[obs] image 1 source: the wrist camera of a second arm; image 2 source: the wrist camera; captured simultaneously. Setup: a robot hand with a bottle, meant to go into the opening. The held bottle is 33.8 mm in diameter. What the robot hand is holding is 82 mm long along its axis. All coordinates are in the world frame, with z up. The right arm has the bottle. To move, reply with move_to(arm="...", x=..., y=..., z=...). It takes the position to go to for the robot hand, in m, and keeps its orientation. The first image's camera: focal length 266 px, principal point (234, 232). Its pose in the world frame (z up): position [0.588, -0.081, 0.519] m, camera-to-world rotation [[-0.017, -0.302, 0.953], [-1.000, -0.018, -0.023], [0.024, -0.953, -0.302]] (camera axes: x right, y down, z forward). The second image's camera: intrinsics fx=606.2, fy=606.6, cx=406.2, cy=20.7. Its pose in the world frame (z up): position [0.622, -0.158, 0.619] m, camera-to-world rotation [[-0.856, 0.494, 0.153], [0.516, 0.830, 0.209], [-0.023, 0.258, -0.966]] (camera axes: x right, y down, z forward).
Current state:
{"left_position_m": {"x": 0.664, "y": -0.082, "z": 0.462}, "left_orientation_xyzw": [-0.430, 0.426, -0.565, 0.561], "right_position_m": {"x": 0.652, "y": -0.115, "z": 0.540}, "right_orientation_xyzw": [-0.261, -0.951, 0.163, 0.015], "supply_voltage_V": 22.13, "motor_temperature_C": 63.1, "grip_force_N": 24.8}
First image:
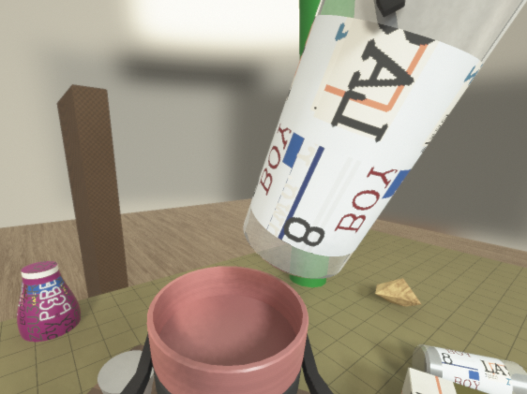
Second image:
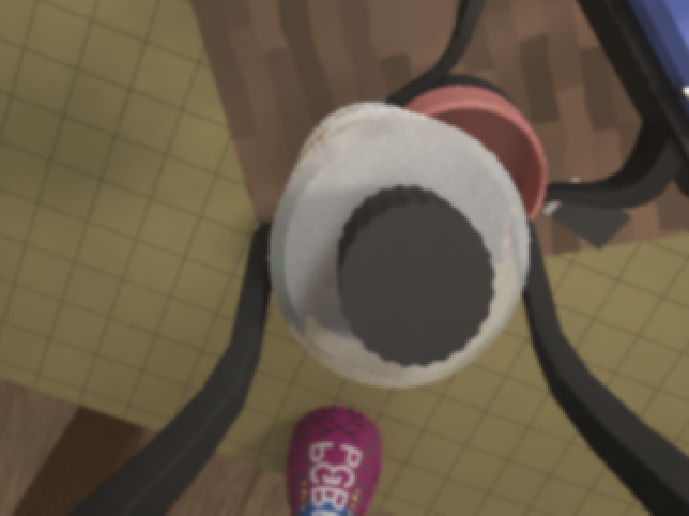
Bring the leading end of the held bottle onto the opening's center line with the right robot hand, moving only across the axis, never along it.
move_to(arm="right", x=0.635, y=-0.095, z=0.538)

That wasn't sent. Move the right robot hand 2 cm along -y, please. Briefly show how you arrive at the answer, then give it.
Now at {"x": 0.652, "y": -0.115, "z": 0.540}
Move by {"x": 0.000, "y": -0.020, "z": 0.000}
x: 0.652 + 0.000 = 0.652
y: -0.115 - 0.020 = -0.135
z: 0.540 + 0.000 = 0.540
=> move_to(arm="right", x=0.652, y=-0.135, z=0.540)
